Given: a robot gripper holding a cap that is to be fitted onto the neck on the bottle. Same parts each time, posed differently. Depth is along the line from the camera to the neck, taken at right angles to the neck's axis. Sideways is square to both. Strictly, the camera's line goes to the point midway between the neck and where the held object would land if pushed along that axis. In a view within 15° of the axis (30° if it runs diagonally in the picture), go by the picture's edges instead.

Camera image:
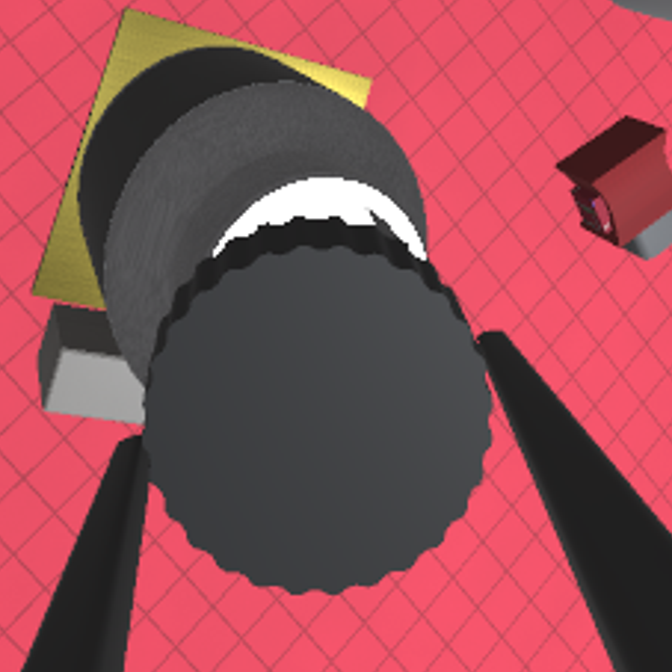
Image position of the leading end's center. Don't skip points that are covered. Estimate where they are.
[313, 378]
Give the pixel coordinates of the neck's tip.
[317, 307]
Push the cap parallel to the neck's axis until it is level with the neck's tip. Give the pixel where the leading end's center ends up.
[279, 328]

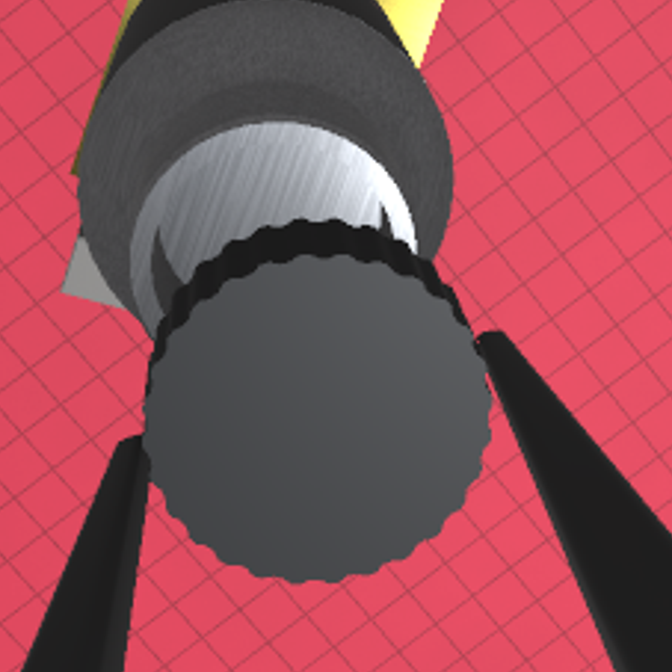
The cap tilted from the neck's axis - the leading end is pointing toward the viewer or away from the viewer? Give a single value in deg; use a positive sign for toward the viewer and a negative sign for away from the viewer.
0
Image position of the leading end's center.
[312, 374]
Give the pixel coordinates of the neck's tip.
[274, 261]
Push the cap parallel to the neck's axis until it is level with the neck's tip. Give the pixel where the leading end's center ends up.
[312, 373]

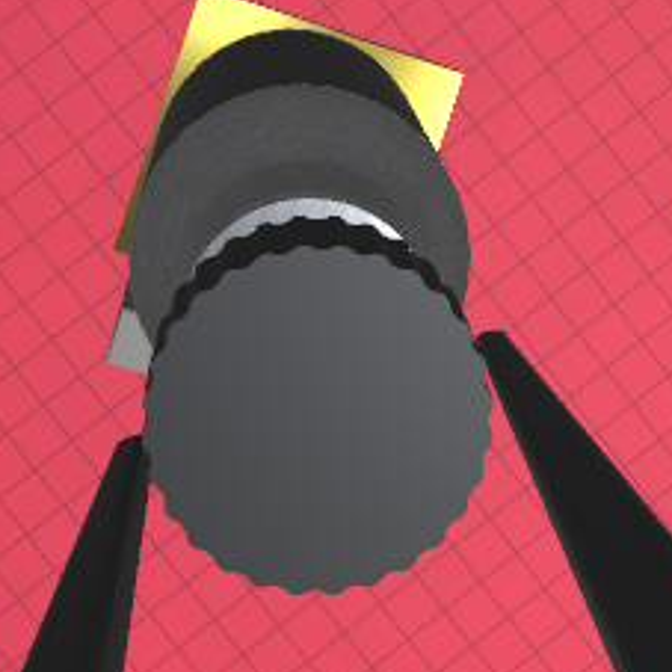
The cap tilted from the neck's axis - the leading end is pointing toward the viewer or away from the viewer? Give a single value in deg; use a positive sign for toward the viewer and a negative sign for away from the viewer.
0
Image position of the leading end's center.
[313, 378]
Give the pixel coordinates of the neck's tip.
[307, 326]
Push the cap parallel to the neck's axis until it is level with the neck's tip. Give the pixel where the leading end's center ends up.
[307, 326]

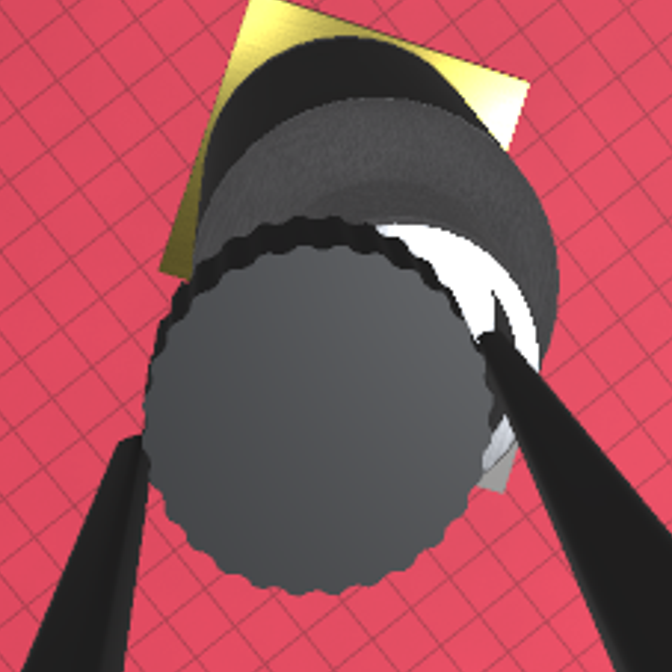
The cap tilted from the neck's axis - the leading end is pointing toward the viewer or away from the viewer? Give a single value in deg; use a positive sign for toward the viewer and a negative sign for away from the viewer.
0
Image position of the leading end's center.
[312, 378]
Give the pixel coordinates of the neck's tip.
[398, 364]
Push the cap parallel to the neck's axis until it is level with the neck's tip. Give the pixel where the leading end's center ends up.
[312, 377]
